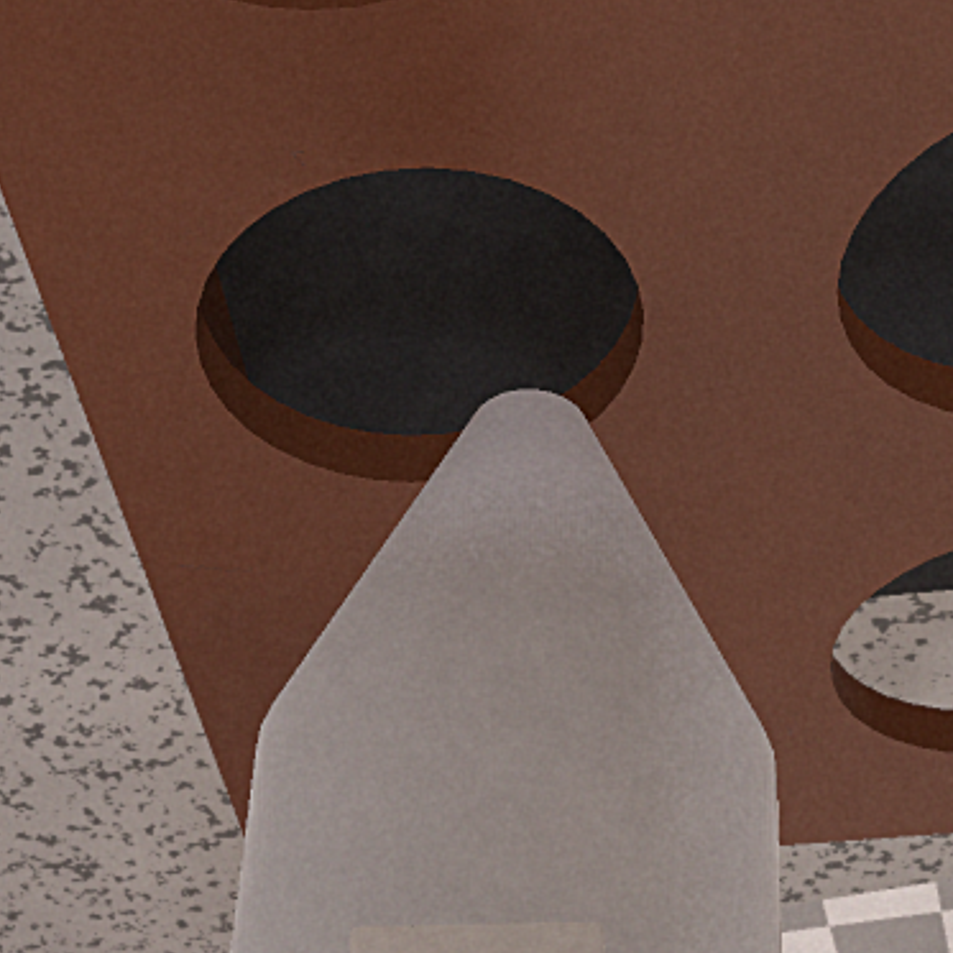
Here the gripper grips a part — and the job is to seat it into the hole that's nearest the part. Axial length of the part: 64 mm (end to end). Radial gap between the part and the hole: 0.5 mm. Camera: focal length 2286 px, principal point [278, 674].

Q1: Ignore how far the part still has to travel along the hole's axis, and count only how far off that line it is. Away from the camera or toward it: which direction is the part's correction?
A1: Away from the camera.

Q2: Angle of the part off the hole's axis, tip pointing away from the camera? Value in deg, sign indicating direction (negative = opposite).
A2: 1

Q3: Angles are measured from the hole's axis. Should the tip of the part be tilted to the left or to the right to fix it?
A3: The tip should be tilted to the left.

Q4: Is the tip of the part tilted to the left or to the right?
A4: The tip is tilted to the right.

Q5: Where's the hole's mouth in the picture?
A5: [418, 337]

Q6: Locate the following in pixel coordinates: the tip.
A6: [529, 429]

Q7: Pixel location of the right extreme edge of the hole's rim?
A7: [643, 326]

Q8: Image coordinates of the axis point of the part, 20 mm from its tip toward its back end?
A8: [516, 694]

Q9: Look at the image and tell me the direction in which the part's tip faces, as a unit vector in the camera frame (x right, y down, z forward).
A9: [0.10, -0.81, 0.58]

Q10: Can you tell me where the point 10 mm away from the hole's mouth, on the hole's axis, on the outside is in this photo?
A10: [420, 453]

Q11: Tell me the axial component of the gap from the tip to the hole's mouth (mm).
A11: 11.1

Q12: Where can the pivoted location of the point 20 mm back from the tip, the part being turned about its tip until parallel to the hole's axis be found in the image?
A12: [543, 696]

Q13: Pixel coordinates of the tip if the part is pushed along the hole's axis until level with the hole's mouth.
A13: [522, 298]
